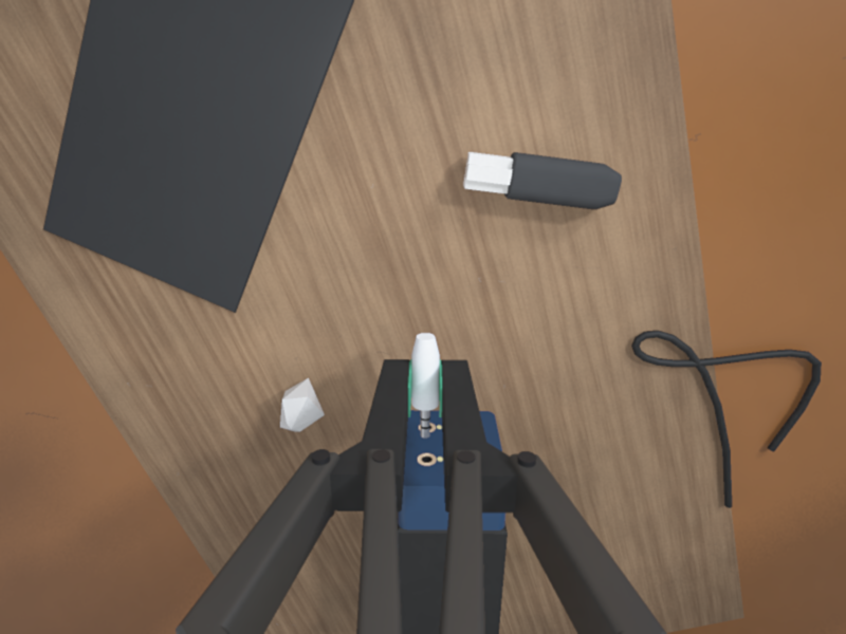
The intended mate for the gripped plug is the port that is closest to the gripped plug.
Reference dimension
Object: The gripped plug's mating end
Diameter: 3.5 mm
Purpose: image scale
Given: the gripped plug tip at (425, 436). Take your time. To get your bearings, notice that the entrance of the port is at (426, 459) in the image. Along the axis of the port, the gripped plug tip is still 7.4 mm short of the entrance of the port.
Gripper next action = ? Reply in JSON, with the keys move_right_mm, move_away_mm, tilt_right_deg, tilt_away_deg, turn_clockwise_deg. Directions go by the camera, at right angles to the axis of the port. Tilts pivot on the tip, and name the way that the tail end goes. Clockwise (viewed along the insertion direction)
{"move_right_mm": 0.6, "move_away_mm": -4.0, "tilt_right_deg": 0, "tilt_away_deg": -2, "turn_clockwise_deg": 0}

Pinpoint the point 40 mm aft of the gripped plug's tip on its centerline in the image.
(425, 337)

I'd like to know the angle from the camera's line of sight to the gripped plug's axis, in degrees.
56°

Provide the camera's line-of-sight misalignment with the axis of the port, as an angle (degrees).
52°

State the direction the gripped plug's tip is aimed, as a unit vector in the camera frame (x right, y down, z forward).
[0.00, 0.93, 0.36]

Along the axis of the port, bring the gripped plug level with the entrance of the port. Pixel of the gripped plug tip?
(425, 452)

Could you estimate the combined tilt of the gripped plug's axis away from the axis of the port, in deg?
2°
